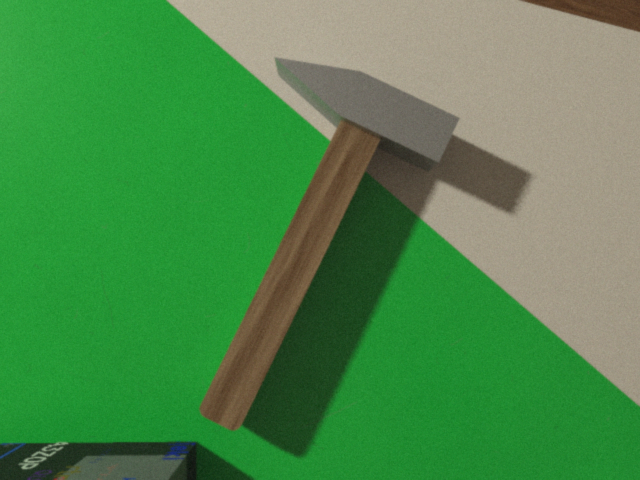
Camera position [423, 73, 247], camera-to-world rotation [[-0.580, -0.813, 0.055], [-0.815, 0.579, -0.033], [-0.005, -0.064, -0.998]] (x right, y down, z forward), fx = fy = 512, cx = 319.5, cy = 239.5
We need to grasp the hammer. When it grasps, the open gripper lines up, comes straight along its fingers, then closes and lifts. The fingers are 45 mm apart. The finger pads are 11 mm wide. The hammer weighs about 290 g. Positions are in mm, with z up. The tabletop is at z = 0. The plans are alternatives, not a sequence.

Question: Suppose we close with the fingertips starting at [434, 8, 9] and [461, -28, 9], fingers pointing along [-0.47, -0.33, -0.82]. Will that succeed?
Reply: Yes.

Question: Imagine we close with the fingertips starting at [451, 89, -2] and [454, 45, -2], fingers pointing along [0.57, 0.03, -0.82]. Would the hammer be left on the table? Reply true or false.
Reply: true

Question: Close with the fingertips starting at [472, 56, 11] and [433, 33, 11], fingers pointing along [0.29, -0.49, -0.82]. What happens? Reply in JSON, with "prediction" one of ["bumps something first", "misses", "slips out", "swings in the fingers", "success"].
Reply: {"prediction": "success"}

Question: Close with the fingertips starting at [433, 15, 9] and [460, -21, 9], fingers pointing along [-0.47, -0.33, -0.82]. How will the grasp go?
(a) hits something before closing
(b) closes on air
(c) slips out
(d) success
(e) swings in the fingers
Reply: d

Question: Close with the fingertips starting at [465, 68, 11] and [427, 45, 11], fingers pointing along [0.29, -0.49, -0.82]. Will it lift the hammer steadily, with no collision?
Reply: Yes
